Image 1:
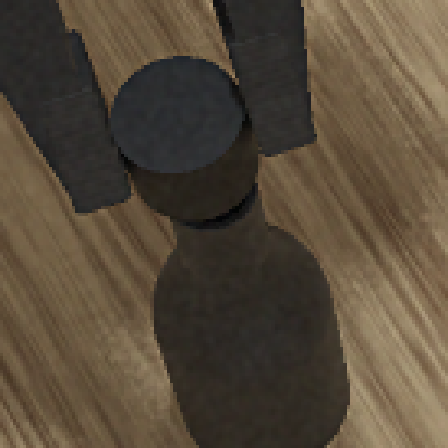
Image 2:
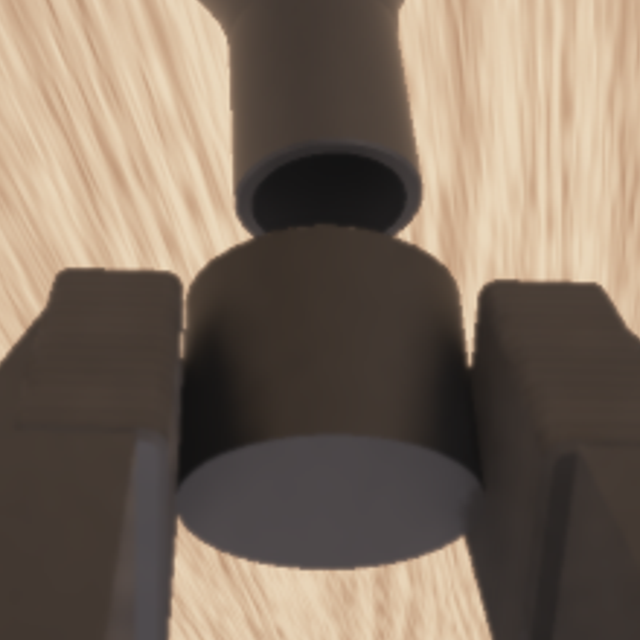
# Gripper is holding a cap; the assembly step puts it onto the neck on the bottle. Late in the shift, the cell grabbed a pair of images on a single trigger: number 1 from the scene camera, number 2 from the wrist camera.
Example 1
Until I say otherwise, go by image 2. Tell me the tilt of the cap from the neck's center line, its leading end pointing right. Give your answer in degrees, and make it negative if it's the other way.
3
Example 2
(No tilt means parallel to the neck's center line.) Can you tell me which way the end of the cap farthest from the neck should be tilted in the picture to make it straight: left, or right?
Right
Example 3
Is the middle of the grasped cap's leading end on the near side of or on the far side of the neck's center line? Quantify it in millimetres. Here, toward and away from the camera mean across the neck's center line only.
0.2 mm to the far side
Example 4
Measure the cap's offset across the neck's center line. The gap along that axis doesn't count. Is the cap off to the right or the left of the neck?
It's off to the left.
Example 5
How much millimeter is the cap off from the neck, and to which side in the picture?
1.3 mm to the left
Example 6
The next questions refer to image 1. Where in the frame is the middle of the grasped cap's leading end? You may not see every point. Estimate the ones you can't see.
[195, 164]
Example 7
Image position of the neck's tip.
[210, 189]
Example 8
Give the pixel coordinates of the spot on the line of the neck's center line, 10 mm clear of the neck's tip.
[202, 158]
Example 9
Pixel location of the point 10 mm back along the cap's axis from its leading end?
[184, 133]
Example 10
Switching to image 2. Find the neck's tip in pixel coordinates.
[328, 203]
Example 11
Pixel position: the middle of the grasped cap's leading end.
[322, 305]
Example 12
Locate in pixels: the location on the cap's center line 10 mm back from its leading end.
[326, 425]
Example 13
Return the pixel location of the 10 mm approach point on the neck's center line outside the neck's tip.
[339, 307]
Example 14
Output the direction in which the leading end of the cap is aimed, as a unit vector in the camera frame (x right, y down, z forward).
[0.02, -0.74, 0.67]
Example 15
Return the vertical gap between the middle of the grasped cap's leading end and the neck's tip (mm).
9.6
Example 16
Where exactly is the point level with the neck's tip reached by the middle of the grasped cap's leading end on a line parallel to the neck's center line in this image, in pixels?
[313, 206]
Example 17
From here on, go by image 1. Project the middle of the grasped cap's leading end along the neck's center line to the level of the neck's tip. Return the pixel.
[203, 193]
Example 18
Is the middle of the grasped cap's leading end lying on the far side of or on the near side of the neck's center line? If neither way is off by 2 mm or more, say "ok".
ok
